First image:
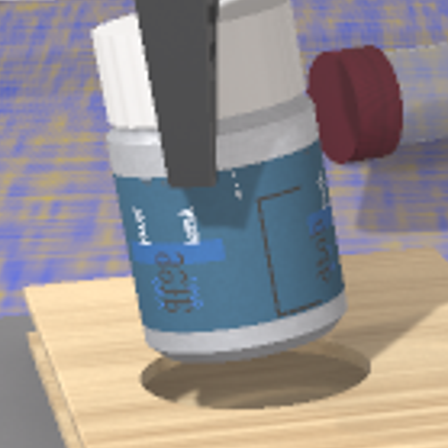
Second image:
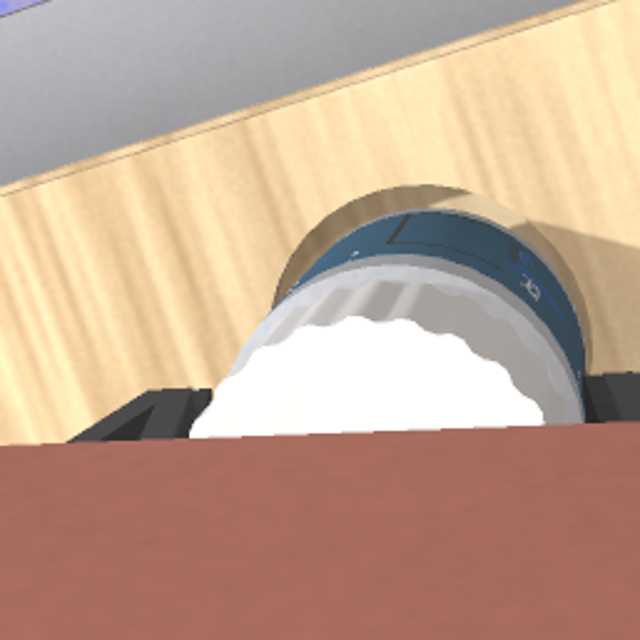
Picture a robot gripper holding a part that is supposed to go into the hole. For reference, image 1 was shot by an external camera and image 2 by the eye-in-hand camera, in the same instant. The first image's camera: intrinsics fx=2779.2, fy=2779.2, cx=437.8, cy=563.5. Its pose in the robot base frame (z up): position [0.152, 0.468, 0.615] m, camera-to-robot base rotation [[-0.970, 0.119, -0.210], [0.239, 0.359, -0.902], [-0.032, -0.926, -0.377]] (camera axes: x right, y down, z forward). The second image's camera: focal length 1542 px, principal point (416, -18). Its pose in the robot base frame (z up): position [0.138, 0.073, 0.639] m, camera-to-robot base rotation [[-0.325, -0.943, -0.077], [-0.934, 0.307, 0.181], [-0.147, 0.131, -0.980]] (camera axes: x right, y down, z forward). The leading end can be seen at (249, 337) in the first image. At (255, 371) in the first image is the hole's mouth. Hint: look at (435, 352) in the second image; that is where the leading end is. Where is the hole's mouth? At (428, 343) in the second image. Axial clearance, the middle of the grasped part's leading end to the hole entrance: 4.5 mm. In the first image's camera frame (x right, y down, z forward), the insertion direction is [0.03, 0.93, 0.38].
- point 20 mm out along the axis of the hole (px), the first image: (247, 229)
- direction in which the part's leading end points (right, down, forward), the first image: [0.15, 0.93, 0.32]
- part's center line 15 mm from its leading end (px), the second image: (418, 396)
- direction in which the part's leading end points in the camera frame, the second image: [0.11, -0.01, 0.99]
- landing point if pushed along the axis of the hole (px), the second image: (442, 335)
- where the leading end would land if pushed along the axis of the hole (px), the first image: (251, 368)

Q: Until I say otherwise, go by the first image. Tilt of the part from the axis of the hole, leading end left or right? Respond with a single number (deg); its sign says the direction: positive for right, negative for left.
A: 7

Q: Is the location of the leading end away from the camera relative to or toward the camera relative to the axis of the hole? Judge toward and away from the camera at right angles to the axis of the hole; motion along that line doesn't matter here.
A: away

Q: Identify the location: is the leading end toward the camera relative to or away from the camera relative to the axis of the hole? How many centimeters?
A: 0.14 cm away

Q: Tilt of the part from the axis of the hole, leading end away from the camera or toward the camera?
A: toward

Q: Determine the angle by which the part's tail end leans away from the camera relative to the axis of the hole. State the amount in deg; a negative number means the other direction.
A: 4

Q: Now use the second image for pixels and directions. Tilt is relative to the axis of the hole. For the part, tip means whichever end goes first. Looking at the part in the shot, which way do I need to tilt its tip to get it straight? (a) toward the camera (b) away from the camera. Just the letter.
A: a

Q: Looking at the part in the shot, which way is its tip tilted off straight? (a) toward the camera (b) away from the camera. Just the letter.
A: b

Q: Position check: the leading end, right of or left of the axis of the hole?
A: right
